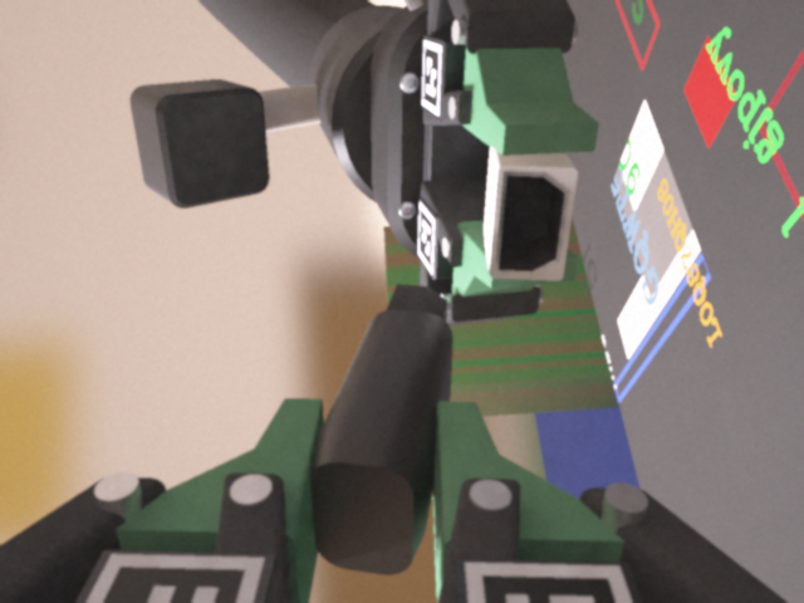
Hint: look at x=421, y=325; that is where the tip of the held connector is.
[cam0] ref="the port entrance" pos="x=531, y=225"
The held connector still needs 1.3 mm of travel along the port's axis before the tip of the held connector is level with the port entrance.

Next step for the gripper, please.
Swing the held connector's back end 6 degrees to the right, pivoting on its tip. Shift the held connector 22 mm to the right and 19 mm nearer to the camera. Then push it straight in.
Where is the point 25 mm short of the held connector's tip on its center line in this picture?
x=399, y=397
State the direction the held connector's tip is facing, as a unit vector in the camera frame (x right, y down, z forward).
[0.18, -0.45, 0.87]
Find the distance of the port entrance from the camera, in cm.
12.1 cm
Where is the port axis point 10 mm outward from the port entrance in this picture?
x=537, y=245
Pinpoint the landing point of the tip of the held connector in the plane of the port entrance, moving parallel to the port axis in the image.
x=422, y=322
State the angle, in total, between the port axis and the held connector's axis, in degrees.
6
